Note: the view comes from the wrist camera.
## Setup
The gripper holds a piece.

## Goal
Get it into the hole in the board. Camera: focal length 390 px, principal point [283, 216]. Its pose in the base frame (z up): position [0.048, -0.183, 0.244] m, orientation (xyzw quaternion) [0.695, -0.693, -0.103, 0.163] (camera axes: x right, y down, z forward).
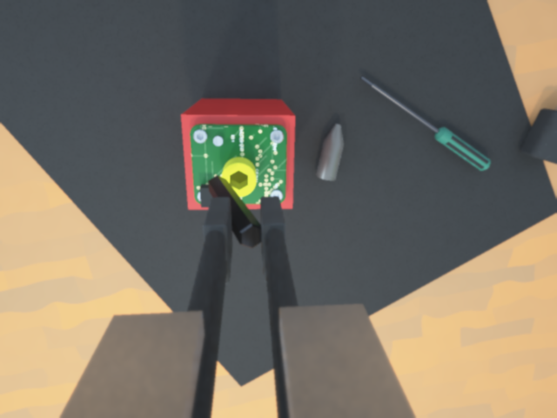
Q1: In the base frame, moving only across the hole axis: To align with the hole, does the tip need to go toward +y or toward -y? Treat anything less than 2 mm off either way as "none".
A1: -y
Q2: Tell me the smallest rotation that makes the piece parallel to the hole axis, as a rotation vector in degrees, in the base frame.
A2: [-16, 2, 0]
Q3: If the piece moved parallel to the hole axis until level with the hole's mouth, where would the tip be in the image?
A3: [218, 178]
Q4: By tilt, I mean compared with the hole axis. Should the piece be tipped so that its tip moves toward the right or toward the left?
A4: Its tip should move toward the right.
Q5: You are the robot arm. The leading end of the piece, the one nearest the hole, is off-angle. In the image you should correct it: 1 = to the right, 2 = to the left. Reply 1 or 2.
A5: 1
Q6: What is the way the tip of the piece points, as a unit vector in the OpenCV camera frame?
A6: [-0.36, -0.39, 0.85]
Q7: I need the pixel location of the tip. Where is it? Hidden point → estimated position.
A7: [217, 184]
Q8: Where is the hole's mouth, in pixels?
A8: [238, 180]
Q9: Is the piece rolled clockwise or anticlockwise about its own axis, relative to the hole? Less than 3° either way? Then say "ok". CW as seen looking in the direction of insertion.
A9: ok
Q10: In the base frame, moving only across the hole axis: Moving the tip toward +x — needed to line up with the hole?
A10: no
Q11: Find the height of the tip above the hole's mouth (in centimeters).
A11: 1.04 cm
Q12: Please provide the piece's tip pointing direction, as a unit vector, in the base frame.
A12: [0.04, 0.28, -0.96]
